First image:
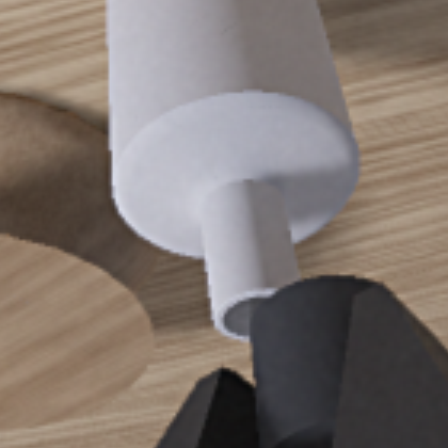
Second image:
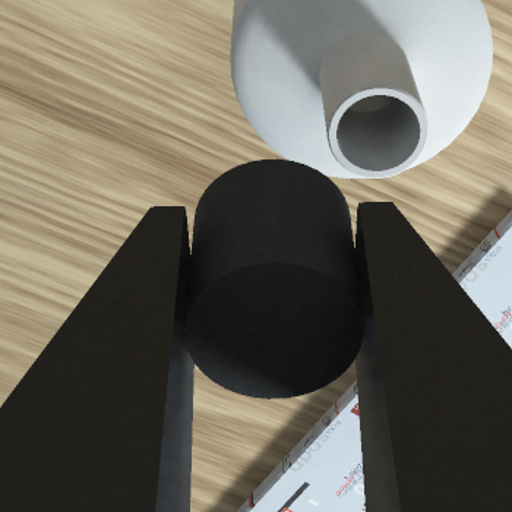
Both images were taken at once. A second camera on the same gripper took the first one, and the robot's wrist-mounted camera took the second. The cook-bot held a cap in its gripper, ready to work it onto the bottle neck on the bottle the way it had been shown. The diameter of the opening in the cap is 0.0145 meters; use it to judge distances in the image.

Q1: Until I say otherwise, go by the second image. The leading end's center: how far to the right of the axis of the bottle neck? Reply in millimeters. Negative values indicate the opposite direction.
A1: -13.8

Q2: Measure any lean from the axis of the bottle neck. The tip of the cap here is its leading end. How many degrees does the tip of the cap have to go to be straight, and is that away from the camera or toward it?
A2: 6°, away from the camera

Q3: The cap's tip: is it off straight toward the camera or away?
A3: Toward, by 6°.

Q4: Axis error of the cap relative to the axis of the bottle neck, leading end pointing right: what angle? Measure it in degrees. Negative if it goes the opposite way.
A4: 1

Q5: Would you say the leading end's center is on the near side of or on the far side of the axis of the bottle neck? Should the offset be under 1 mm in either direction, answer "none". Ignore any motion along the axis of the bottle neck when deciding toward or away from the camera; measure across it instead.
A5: Far side

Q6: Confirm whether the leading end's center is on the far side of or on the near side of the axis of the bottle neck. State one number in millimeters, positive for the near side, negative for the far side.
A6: -4.9
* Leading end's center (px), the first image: (326, 322)
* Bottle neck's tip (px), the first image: (260, 317)
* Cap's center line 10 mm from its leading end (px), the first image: (337, 392)
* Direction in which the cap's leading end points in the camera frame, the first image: [-0.12, -0.60, 0.79]
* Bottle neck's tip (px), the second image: (378, 133)
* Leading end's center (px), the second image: (272, 223)
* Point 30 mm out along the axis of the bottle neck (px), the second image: (408, 262)
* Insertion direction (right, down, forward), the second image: [-0.03, -0.43, 0.90]
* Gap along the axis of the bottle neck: 10.4 mm
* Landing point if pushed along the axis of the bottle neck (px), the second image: (271, 182)
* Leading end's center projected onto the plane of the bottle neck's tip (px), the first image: (311, 253)

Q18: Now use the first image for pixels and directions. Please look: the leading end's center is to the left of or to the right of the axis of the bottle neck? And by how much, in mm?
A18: Right, 8.0 mm
